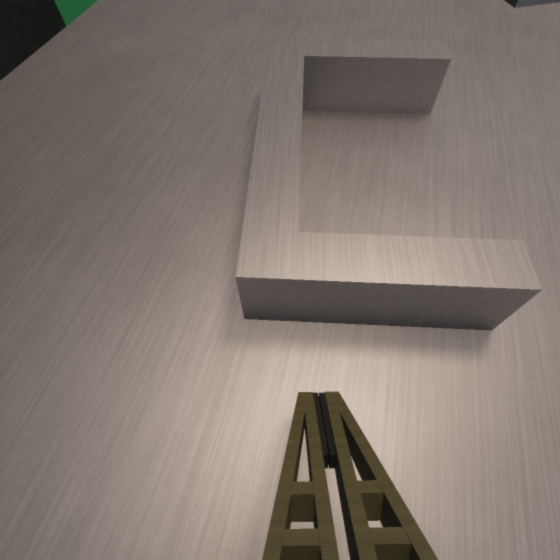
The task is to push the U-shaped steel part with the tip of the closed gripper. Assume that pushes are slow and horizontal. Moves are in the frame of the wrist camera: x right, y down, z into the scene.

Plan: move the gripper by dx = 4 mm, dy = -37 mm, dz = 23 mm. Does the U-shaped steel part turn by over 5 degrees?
No
